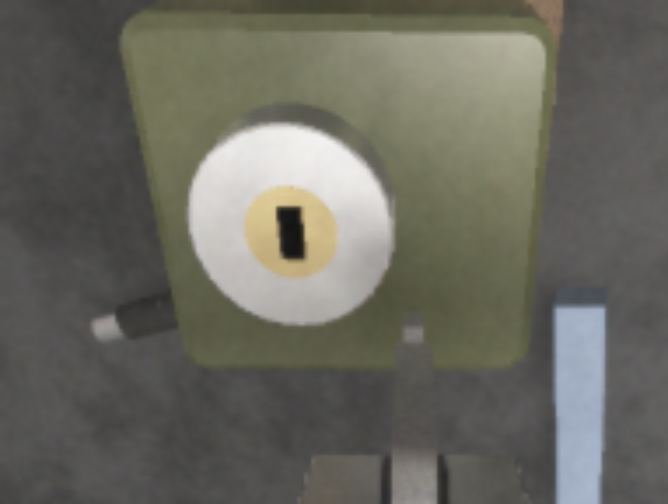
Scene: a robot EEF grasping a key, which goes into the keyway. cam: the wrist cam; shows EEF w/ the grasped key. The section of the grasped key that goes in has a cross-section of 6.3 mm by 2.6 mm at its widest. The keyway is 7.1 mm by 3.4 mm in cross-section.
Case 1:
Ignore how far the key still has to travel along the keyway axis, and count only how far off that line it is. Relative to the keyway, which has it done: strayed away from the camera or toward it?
away
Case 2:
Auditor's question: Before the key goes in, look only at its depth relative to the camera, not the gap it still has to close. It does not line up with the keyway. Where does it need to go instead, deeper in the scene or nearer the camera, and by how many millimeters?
Nearer the camera, 8 mm
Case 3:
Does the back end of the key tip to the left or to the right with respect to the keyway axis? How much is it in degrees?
0°
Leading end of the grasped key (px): (413, 317)
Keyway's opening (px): (291, 233)
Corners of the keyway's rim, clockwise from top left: (275, 206), (301, 206), (306, 259), (281, 259)
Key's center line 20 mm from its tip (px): (413, 393)
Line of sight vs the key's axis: 26°
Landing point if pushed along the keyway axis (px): (413, 310)
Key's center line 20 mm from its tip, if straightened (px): (413, 393)
